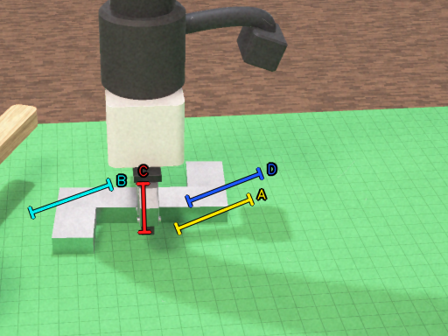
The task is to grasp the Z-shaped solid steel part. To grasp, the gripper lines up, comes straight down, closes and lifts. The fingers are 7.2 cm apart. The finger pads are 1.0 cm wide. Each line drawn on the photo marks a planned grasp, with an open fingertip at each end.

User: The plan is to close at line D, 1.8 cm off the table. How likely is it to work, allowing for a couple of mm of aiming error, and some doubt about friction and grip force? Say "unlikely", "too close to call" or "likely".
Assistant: unlikely
